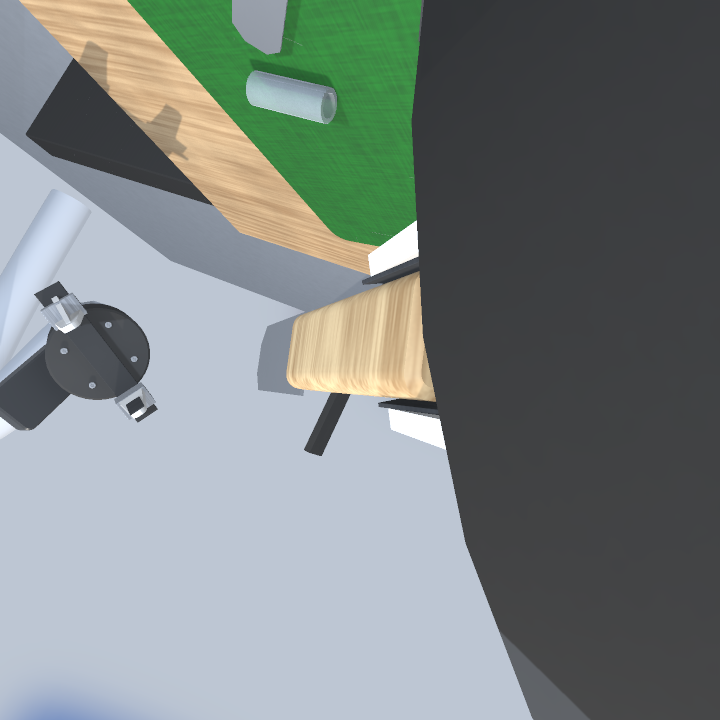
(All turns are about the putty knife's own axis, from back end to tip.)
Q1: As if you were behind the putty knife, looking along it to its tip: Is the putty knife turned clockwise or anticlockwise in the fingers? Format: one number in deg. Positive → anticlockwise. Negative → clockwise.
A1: -16
